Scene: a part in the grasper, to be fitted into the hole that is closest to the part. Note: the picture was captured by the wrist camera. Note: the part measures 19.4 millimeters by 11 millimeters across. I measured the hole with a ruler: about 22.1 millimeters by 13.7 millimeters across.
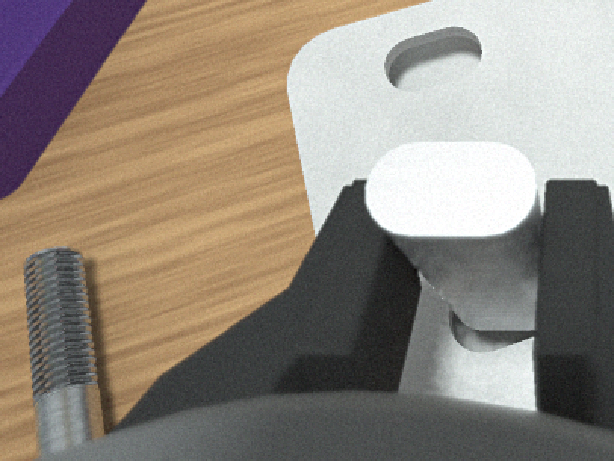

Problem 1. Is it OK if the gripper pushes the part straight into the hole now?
Not yet. Twist the part 19° anticlockwise, as seen from its rear end. Then guide it straight in.
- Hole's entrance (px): x=505, y=308
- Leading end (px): x=506, y=299
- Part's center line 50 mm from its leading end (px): x=469, y=224
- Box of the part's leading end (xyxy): [454, 269, 557, 330]
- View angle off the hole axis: 12°
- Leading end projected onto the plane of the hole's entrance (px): x=509, y=306
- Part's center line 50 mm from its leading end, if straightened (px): x=469, y=224
